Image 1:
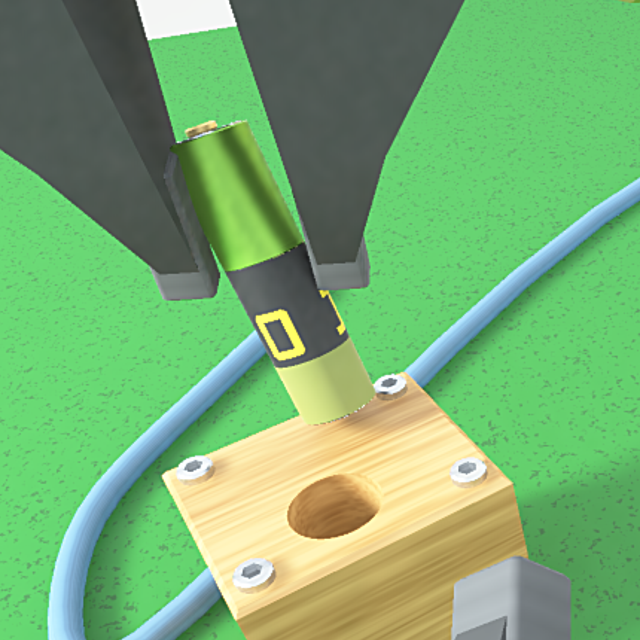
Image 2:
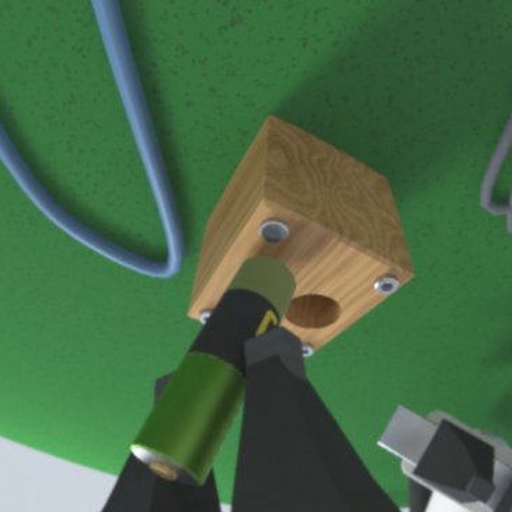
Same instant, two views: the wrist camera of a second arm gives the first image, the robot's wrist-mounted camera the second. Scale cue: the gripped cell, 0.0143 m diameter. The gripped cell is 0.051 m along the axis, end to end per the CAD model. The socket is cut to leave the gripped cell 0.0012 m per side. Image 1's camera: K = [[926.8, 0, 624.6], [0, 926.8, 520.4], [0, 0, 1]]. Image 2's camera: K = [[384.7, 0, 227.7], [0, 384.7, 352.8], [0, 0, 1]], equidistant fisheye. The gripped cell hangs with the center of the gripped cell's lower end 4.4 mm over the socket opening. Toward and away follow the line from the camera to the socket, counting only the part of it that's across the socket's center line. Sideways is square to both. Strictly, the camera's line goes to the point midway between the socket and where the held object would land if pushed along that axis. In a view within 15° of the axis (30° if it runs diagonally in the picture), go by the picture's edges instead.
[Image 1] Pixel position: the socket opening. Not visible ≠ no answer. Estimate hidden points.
[335, 505]
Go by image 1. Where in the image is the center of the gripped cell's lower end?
[340, 407]
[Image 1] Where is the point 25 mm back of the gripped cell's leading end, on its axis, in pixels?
[277, 280]
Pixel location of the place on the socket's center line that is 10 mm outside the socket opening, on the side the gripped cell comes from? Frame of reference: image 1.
[317, 461]
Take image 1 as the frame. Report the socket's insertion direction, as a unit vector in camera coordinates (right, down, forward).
[0.07, 0.72, 0.69]
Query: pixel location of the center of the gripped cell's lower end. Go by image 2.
[268, 278]
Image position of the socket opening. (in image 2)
[312, 312]
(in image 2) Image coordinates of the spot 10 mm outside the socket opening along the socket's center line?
[312, 342]
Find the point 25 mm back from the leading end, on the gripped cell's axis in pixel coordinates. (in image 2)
[224, 358]
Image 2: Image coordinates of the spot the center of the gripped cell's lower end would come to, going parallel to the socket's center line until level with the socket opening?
[268, 265]
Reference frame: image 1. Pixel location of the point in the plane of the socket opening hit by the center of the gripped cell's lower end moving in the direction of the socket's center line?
[347, 425]
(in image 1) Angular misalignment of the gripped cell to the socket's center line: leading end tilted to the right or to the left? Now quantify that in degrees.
6.2 deg right
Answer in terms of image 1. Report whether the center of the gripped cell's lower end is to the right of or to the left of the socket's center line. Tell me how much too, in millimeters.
6.9 mm right
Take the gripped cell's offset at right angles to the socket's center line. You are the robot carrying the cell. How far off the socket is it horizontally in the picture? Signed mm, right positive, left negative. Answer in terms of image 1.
+6.9 mm
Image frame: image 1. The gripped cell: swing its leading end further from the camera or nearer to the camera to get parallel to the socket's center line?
Further
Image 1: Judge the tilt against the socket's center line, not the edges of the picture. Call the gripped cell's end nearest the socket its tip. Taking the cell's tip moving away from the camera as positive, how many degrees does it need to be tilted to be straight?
17.4°
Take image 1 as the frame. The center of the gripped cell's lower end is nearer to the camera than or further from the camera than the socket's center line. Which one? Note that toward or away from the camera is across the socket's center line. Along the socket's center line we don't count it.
Further
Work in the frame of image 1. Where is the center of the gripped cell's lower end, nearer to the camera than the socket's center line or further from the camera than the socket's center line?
Further
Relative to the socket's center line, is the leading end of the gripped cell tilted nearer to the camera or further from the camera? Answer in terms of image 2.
Further
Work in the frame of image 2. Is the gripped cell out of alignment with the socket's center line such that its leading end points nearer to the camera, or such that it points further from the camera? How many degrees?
6.8 deg further
